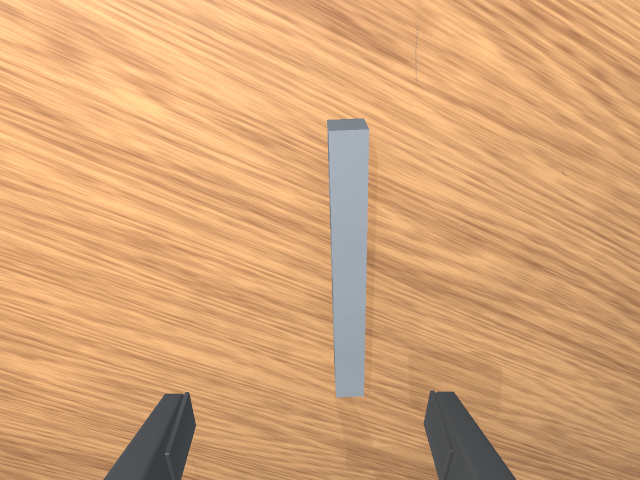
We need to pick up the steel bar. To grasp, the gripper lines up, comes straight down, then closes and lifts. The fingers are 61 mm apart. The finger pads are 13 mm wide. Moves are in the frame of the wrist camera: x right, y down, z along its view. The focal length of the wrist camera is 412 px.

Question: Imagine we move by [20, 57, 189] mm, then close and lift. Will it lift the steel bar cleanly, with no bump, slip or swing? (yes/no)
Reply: no
